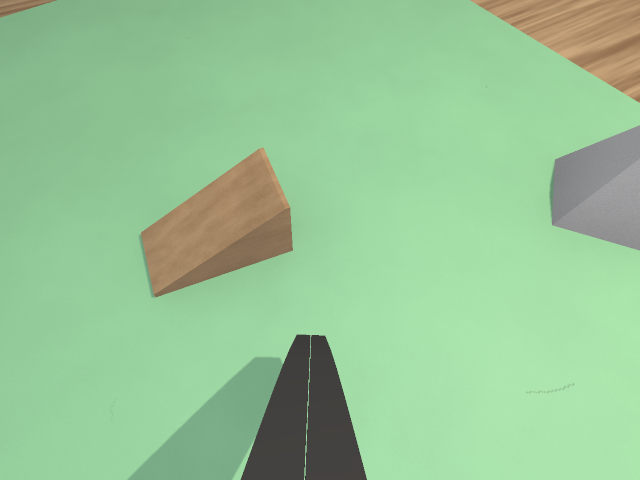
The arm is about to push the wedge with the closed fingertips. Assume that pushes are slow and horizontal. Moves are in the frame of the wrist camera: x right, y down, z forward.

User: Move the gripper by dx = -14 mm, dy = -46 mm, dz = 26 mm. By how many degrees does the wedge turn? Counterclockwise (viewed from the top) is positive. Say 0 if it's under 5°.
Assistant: 10

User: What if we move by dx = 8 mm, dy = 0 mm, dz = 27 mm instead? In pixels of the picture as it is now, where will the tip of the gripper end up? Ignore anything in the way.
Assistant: (331, 327)

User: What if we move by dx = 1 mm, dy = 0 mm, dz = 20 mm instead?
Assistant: (314, 332)

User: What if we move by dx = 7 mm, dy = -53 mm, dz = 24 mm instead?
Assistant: (329, 201)
